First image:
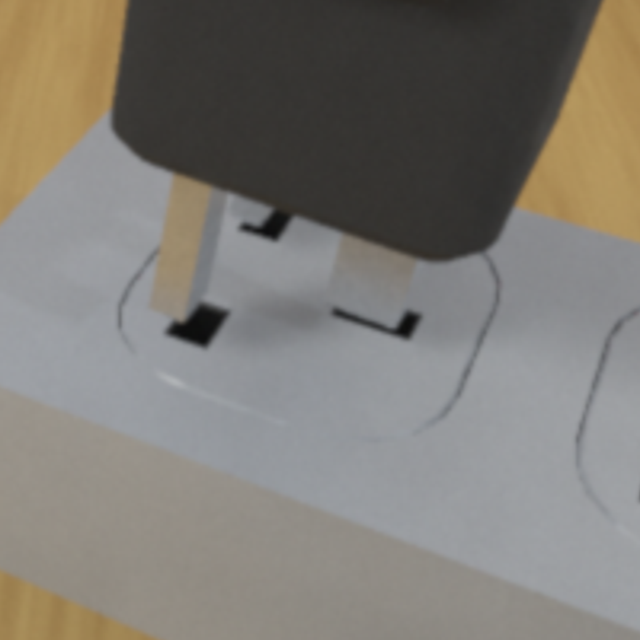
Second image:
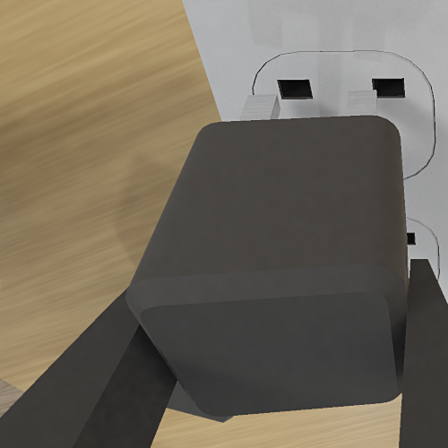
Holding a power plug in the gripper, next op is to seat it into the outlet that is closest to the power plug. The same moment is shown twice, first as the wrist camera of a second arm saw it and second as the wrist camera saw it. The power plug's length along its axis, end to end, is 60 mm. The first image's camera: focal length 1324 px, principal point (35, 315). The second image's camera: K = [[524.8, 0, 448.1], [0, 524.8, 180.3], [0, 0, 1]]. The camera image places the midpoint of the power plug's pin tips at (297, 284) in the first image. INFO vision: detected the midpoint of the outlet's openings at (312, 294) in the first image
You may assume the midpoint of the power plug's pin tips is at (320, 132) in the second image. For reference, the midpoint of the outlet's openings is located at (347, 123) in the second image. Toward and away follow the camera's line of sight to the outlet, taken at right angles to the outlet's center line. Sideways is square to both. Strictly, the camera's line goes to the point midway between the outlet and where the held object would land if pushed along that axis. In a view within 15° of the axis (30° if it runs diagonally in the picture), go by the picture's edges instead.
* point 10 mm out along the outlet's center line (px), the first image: (326, 223)
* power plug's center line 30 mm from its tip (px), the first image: (364, 33)
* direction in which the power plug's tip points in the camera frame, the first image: [-0.09, 0.79, 0.61]
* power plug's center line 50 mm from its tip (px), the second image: (293, 308)
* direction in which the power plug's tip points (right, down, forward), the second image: [-0.09, -0.66, 0.75]
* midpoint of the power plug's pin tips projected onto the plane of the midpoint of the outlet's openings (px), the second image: (324, 121)
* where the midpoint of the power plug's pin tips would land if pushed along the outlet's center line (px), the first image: (291, 319)
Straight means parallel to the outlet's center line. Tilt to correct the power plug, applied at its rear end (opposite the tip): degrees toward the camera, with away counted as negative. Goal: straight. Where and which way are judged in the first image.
4°
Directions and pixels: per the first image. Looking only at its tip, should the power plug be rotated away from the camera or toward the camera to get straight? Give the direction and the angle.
Away from the camera, 4°
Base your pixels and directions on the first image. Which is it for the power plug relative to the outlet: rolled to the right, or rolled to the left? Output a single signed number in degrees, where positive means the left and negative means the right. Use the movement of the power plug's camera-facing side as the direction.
1
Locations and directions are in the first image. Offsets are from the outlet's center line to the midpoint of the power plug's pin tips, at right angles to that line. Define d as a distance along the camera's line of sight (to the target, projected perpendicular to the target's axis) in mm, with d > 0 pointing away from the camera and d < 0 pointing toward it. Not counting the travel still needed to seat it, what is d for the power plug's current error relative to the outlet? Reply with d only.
-5
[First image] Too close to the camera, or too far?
Too close.
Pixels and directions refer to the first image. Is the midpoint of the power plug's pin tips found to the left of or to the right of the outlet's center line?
left
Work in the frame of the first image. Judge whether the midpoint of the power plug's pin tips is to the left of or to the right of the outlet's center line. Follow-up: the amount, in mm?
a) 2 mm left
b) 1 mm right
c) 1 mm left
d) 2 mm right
a
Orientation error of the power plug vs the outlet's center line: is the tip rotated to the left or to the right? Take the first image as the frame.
left
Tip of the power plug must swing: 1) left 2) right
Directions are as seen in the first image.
2
